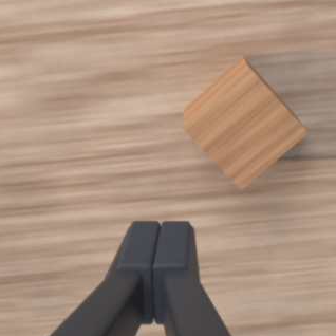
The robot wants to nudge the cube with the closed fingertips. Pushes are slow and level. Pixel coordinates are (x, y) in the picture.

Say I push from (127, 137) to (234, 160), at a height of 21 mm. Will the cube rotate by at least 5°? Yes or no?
Yes
